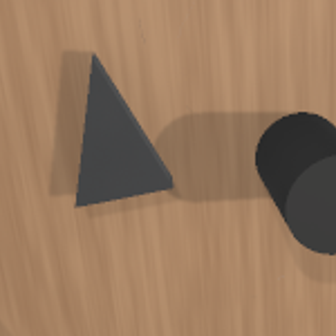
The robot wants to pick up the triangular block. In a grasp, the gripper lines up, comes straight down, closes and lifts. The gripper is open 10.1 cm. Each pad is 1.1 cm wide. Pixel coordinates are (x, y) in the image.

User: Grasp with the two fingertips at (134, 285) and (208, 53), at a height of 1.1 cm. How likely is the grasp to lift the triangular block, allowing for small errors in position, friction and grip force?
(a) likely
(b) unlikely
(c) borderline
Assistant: c
